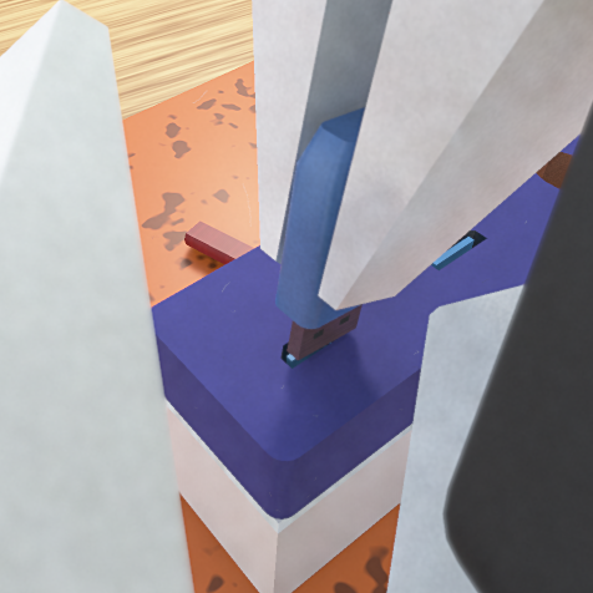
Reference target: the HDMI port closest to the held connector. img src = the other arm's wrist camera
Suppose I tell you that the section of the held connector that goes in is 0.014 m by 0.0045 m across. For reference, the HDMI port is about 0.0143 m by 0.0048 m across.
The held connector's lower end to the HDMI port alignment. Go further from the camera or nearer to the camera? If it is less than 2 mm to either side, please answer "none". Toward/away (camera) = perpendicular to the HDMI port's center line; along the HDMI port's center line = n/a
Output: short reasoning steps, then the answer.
Bottom at (318, 337), HDMI port at (313, 340)
Gap along the axis ≈ 2.0 mm
Pushed straight in, it lands at (317, 344)
Its miss has a component of 3.8 px nearer to the camera
Scale that way ≈ 4.39 px/mm
Offset = 3.8 / 4.39 = 0.9 mm
=> none
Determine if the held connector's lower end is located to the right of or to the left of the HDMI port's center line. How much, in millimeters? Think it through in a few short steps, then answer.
Bottom at (318, 337), HDMI port at (313, 340)
Gap along the axis ≈ 2.0 mm
Pushed straight in, it lands at (317, 344)
Its miss has a component of 4.8 px to the right
Scale that way ≈ 5.77 px/mm
Offset = 4.8 / 5.77 = 0.8 mm
=> 0.8 mm right
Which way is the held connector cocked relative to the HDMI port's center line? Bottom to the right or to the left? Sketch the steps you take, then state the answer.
Bottom at (318, 337)
10 mm back along its center line: (327, 294)
If it were straight, that would be at (322, 298)
The difference has a component of 4.4 px to the right
At about 6.19 px/mm, that's 4.4 / 6.19 = 0.7 mm
Its upper end leans asin(0.7 / 10) = 4° that way, so its bottom points to the left
=> left
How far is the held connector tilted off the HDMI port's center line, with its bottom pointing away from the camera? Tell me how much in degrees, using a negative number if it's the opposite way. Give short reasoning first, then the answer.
Bottom at (318, 337)
10 mm back along its center line: (327, 294)
If it were straight, that would be at (322, 298)
The difference has a component of 5.1 px further from the camera
At about 4.44 px/mm, that's 5.1 / 4.44 = 1.1 mm
Its upper end leans asin(1.1 / 10) = 6° that way, so its bottom points nearer to the camera
=> -6
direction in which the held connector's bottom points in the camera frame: [-0.04, 0.77, 0.64]
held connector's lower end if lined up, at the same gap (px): (314, 332)
